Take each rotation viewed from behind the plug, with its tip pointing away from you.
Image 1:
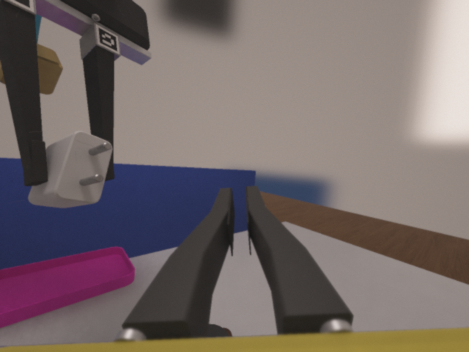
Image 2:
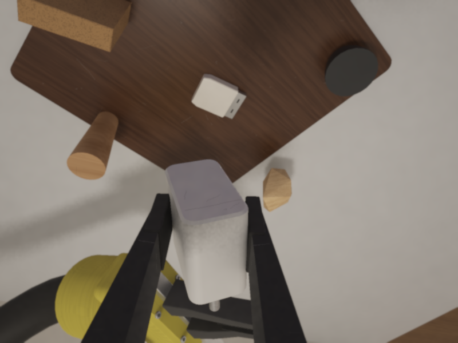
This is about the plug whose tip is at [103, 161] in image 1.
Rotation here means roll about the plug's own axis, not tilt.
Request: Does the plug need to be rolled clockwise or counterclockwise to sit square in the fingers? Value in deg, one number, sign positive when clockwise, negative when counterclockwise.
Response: 18
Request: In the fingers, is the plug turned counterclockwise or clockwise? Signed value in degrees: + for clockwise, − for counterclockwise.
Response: -18
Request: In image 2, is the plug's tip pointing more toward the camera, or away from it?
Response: away
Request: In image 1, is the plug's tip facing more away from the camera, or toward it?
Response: toward
